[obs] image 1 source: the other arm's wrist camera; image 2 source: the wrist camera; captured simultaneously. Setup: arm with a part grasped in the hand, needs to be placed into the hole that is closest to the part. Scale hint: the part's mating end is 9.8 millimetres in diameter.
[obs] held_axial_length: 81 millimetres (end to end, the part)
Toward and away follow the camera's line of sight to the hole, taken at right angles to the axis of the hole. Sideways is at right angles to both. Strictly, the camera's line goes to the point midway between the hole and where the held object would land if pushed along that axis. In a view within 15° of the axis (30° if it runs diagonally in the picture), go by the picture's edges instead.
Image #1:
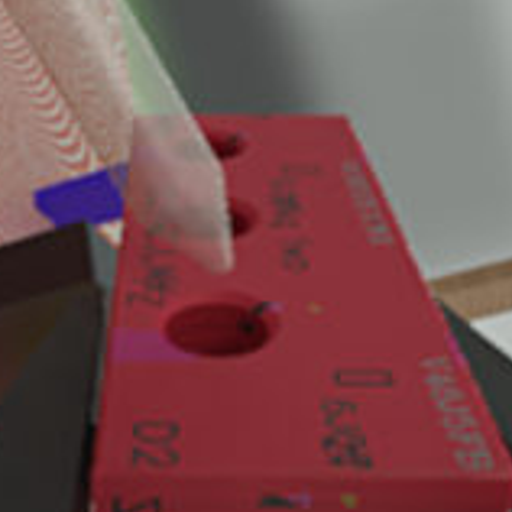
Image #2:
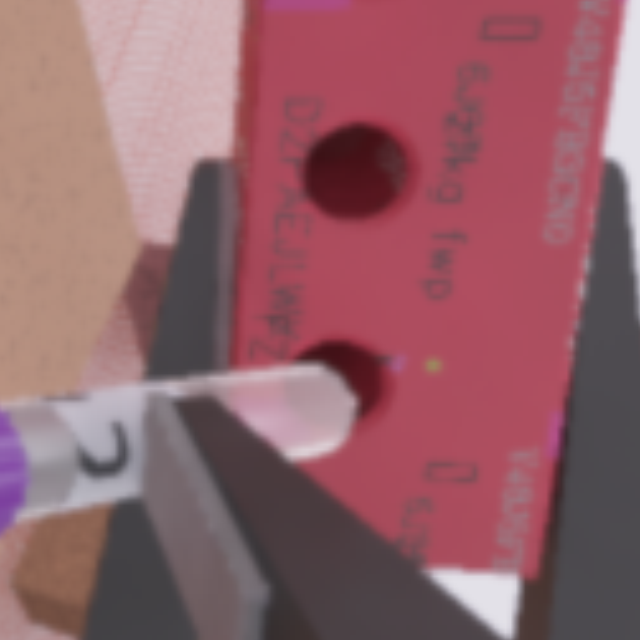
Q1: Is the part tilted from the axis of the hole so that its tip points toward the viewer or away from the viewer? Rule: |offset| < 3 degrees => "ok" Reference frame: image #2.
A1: away
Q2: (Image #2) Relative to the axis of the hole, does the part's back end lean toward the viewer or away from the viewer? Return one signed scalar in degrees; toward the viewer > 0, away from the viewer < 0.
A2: 24
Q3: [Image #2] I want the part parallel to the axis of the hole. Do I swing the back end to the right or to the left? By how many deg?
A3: 25 degrees right
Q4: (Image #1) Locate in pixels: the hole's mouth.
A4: [216, 321]
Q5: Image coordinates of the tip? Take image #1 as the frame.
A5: [223, 269]
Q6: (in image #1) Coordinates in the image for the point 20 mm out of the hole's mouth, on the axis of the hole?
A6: [223, 144]
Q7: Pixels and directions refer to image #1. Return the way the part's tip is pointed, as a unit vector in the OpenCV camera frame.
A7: [0.51, 0.82, 0.25]
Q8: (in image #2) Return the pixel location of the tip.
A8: [344, 403]
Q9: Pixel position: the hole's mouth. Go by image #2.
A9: [334, 387]
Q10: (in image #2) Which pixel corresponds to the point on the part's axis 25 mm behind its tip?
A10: [234, 422]
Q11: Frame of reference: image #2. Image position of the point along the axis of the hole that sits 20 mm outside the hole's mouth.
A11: [352, 453]
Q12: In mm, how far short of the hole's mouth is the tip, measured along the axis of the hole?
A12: 6.2 mm
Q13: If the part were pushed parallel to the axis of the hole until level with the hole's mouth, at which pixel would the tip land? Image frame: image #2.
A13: [338, 385]
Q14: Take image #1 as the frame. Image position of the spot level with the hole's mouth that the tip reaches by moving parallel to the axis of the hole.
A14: [221, 319]
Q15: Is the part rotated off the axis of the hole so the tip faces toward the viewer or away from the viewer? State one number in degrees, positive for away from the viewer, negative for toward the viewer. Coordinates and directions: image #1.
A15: -12
